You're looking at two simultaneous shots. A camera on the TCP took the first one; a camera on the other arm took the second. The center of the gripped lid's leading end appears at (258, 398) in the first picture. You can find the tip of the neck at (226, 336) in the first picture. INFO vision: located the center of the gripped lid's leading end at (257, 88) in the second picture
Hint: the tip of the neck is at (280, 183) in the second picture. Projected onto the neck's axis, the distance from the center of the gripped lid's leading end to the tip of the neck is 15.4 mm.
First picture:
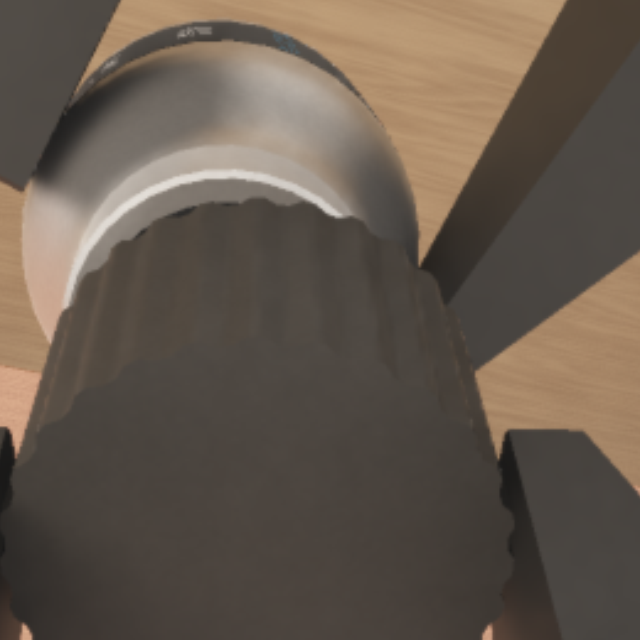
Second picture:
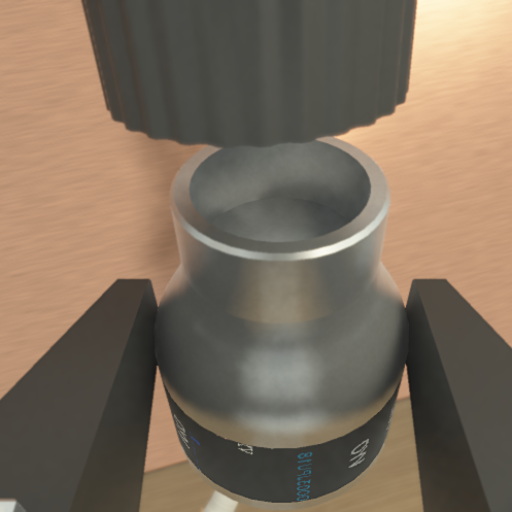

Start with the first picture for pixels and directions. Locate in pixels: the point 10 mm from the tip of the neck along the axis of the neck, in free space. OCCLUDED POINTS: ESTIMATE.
(228, 369)

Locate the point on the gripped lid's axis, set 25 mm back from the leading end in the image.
(256, 555)

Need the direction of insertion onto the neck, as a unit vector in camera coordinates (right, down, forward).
[-0.05, -0.42, 0.91]

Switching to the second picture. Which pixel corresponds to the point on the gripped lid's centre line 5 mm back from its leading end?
(255, 49)

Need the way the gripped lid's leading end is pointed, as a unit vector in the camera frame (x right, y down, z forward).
[0.04, 0.78, 0.63]

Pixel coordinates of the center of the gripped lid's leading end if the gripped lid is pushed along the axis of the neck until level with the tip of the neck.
(261, 184)

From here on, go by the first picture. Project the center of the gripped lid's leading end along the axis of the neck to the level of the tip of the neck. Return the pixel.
(252, 345)

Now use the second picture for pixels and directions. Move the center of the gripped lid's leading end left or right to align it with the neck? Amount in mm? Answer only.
right, 2.9 mm

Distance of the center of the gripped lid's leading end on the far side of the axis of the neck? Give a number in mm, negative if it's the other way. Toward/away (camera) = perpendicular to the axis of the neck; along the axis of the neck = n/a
-0.4

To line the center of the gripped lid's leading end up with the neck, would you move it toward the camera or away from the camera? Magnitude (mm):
away, 0.4 mm

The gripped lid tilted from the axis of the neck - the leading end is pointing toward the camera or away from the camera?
toward

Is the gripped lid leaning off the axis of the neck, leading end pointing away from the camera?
no

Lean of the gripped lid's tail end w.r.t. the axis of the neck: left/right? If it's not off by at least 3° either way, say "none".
none

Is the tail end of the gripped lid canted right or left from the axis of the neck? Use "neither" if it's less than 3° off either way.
neither

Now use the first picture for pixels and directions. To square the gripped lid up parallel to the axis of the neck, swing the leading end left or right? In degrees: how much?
left, 3.2°

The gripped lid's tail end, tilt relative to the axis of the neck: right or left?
left
